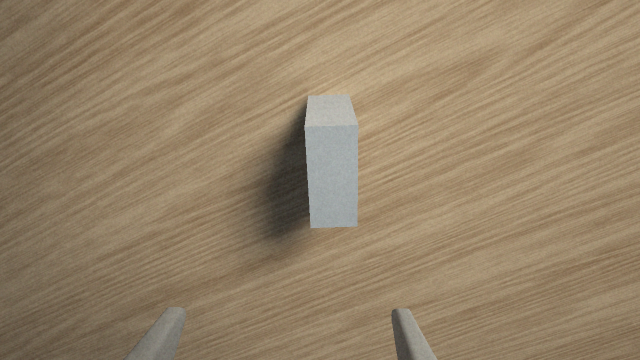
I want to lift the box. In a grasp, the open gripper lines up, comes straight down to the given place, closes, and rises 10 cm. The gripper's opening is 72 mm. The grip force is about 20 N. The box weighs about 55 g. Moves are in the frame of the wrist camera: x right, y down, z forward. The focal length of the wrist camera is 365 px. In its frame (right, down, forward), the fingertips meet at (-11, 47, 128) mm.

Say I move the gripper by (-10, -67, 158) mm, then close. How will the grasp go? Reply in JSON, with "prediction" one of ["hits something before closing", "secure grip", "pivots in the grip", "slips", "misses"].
{"prediction": "hits something before closing"}

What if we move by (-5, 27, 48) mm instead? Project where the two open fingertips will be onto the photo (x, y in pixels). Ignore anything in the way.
(212, 332) and (361, 333)

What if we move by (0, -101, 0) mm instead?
(185, 23) and (391, 25)

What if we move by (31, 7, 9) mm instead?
(277, 321) and (470, 323)
